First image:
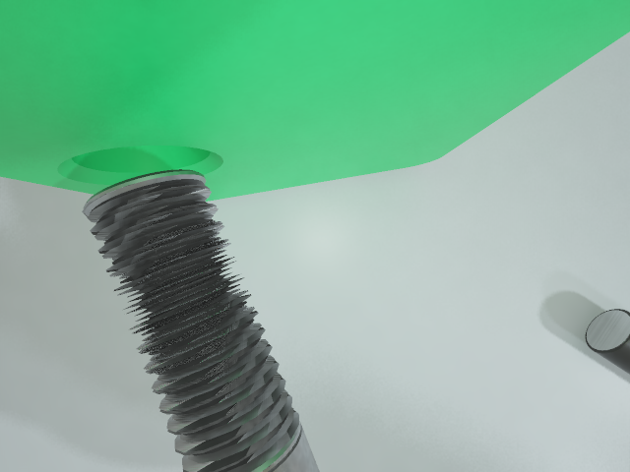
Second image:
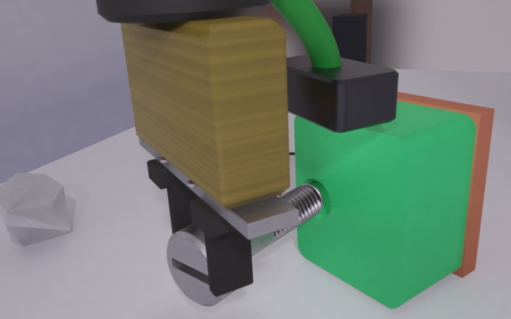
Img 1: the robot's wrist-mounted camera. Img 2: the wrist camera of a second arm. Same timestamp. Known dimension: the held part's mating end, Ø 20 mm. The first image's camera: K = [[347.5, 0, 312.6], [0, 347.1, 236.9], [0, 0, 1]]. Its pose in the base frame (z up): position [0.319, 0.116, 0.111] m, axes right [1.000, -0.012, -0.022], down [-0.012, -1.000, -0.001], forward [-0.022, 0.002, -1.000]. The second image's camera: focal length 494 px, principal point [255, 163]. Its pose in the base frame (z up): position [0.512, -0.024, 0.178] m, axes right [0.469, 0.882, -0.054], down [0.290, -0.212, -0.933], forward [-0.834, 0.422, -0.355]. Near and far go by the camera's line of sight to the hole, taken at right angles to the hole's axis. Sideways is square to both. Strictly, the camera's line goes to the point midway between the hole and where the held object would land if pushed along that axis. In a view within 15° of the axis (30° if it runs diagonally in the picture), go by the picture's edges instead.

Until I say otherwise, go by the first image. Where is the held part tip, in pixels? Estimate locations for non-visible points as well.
[147, 191]
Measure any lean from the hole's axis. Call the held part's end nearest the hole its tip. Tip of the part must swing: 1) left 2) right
2
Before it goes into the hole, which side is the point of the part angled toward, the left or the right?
It's angled toward the left.
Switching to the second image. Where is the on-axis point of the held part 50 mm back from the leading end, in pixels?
[254, 232]
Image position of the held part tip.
[310, 198]
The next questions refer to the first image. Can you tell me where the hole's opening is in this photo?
[148, 168]
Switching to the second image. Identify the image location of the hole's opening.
[315, 198]
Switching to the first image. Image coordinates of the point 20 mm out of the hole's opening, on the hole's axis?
[166, 283]
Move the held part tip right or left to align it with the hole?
Right
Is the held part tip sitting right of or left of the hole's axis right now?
Left
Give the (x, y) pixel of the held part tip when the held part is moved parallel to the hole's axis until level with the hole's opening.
[143, 166]
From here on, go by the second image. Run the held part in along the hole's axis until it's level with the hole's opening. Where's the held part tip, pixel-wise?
[315, 196]
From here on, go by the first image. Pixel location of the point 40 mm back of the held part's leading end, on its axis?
[233, 414]
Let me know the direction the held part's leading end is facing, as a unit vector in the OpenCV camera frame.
[-0.36, -0.93, 0.00]
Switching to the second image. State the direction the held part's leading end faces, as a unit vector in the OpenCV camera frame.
[0.66, -0.30, 0.69]
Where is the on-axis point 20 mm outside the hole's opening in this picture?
[290, 209]
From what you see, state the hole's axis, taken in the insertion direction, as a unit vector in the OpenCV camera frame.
[0.80, -0.25, 0.54]
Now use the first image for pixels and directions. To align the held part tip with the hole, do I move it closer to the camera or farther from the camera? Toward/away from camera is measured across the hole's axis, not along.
Farther
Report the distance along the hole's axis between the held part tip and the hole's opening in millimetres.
4 mm
